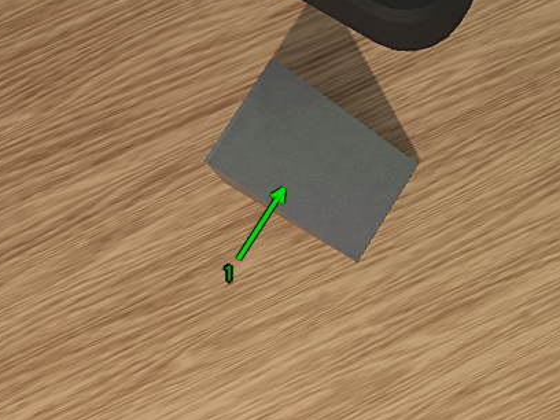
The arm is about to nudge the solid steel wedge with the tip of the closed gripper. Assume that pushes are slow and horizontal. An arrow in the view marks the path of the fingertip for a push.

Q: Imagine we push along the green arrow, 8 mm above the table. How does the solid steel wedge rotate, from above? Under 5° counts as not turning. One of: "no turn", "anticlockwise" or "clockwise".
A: no turn

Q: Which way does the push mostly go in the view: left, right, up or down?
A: up
